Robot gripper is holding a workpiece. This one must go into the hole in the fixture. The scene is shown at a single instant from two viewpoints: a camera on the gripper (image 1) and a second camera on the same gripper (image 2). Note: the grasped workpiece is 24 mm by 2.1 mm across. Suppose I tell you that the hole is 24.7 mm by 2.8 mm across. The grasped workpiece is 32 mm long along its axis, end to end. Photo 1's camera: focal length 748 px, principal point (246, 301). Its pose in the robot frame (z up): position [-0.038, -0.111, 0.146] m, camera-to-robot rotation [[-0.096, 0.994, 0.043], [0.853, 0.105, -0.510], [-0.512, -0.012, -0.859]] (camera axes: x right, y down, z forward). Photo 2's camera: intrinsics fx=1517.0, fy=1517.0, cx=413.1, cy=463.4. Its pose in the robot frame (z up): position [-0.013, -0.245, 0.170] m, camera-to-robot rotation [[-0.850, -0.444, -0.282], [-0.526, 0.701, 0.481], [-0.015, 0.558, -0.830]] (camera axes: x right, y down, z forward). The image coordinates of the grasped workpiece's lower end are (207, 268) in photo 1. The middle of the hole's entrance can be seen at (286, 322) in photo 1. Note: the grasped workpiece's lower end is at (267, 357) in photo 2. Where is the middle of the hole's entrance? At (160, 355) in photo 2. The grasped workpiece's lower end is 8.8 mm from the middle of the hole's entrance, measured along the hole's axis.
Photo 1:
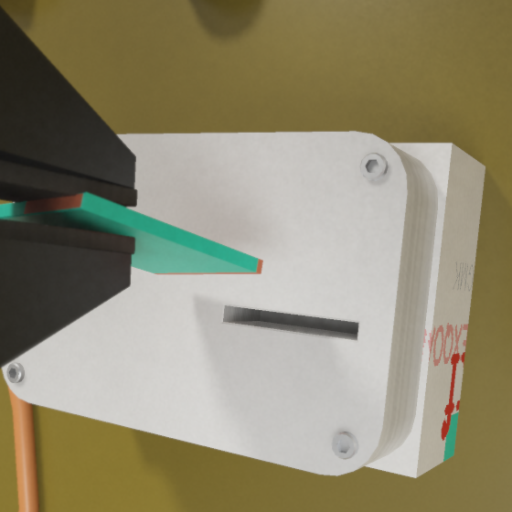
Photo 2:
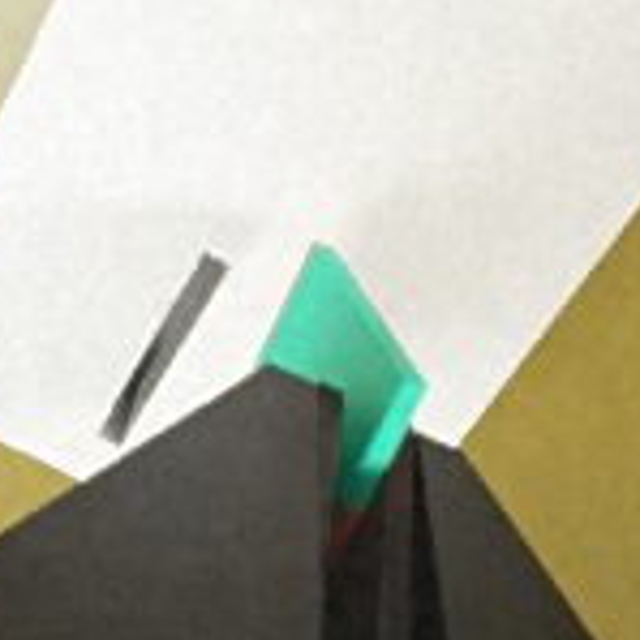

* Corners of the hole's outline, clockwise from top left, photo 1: (223, 305), (358, 322), (356, 340), (222, 321)
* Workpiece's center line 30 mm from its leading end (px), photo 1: (43, 211)
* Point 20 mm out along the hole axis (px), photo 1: (219, 323)
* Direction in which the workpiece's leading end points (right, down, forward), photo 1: [0.68, 0.21, 0.70]
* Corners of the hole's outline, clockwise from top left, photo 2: (204, 252), (231, 267), (119, 449), (94, 437)
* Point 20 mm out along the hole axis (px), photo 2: (125, 467)
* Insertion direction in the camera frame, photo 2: [0.02, -0.56, 0.83]
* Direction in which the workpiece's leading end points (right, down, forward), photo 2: [-0.26, -0.44, 0.86]
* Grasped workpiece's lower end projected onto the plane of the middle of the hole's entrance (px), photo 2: (276, 312)
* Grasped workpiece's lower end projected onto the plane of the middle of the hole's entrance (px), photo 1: (236, 270)
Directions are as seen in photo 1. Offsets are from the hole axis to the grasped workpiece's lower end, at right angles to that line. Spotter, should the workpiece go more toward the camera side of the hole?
Yes
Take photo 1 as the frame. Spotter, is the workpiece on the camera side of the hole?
No
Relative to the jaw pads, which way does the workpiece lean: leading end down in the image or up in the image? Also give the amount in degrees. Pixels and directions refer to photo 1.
Down, 11 deg
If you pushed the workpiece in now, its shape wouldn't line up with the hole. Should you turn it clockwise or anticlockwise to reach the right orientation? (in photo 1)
Turn it clockwise.
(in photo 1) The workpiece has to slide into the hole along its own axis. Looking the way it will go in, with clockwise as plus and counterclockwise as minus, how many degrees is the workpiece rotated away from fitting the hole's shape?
-3°
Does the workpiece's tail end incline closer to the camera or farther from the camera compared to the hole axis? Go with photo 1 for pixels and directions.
Farther
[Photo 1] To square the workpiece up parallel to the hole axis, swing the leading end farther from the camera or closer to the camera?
Farther
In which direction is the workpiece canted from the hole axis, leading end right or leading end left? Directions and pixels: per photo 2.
Left
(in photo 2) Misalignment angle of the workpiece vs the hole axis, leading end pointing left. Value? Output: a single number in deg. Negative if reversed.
14
